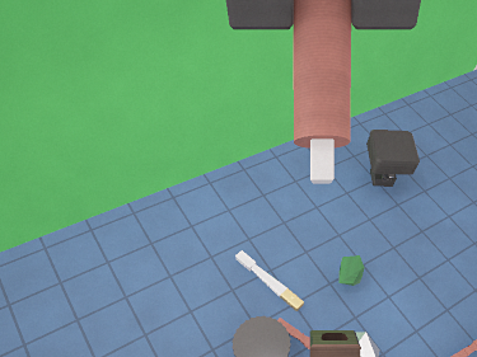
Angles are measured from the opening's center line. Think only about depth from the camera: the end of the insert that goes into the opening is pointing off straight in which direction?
Toward the camera
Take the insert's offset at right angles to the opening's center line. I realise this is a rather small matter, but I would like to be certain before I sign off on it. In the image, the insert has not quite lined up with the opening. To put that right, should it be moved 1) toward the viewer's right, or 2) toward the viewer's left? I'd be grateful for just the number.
1
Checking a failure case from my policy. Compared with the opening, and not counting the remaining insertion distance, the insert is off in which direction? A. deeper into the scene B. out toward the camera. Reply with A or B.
A
